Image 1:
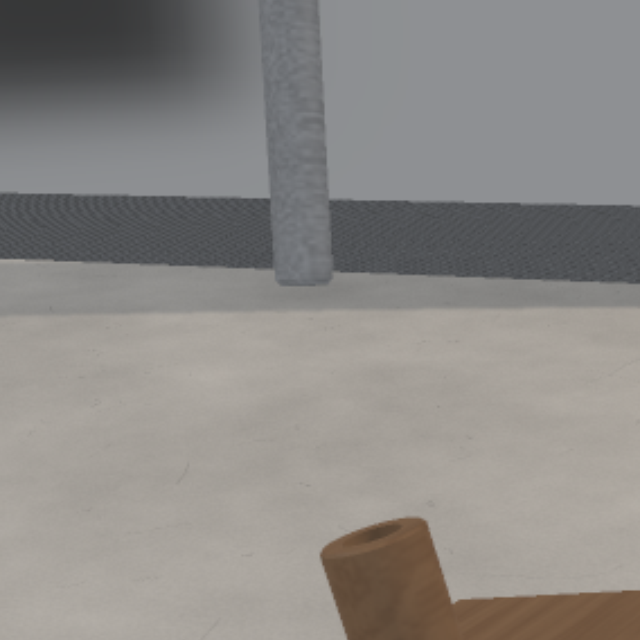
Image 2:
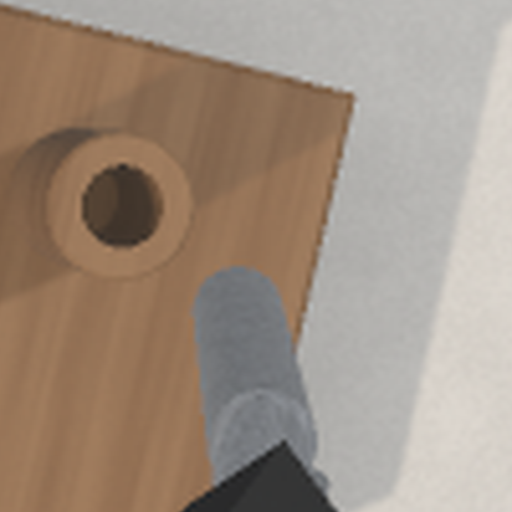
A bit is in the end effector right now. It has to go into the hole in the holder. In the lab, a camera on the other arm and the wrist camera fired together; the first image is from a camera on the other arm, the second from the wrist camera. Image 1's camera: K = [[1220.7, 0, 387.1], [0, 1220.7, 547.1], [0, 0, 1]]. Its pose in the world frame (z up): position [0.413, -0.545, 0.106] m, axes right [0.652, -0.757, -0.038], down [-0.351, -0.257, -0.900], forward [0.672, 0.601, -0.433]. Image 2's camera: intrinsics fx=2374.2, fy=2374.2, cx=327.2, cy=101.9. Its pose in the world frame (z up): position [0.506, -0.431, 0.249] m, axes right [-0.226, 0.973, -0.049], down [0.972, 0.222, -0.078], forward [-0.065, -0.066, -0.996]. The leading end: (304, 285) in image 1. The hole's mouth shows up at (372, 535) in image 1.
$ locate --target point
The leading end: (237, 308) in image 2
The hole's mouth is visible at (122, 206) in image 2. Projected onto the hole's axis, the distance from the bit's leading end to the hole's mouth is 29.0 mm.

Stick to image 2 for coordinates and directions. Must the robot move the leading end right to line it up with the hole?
No
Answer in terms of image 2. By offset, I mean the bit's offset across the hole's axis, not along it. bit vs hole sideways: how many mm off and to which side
2.6 mm, right
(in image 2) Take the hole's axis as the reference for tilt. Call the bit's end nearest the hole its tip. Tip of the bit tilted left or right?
Right
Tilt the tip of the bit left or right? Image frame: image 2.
Left
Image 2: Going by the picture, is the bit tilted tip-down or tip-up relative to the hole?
tip-up
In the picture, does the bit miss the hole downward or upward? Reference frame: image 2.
It misses downward in the picture.
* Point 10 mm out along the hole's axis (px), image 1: (345, 452)
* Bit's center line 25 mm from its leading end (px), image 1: (291, 56)
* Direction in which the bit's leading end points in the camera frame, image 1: [0.05, 0.98, 0.18]
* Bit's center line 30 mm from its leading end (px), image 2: (258, 423)
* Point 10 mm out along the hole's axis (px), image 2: (148, 212)
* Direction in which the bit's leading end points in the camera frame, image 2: [-0.08, -0.15, 0.98]
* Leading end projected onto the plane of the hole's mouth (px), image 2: (152, 279)
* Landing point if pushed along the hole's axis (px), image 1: (379, 521)
